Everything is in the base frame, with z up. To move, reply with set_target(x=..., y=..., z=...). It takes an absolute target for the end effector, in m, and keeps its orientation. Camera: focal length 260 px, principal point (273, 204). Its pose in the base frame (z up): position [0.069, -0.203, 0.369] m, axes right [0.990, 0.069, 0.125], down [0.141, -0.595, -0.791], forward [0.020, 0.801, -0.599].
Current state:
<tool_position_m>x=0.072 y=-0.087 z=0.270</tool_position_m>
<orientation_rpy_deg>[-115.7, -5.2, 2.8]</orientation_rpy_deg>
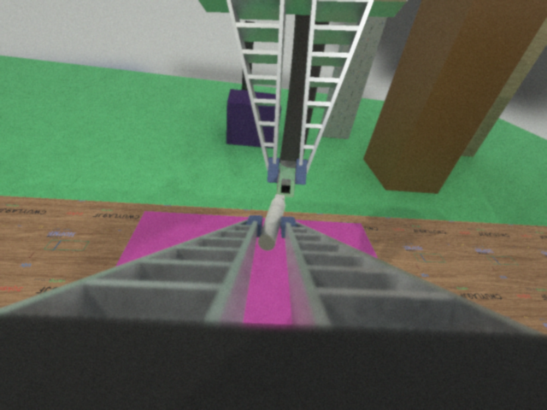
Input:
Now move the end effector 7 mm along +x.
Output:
set_target(x=0.079, y=-0.087, z=0.270)
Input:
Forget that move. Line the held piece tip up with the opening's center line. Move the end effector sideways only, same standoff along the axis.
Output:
set_target(x=0.075, y=-0.087, z=0.271)
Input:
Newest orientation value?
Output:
[-115.7, -5.2, 2.8]
